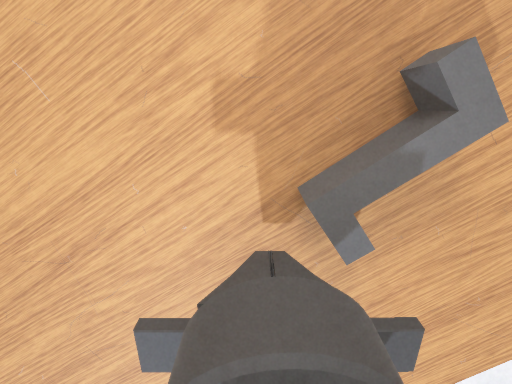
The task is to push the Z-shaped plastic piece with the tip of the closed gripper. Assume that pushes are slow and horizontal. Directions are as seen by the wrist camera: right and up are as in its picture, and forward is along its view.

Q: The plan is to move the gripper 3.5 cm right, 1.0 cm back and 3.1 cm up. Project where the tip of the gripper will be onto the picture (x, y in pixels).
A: [340, 196]

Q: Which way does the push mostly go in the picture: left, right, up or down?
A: right

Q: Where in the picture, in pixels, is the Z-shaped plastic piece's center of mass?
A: [387, 159]

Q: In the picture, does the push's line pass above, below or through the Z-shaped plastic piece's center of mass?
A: Through it

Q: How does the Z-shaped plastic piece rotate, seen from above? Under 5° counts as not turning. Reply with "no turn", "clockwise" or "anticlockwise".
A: no turn

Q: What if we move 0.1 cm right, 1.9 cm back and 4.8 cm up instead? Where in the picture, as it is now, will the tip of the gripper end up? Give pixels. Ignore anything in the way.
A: [273, 159]
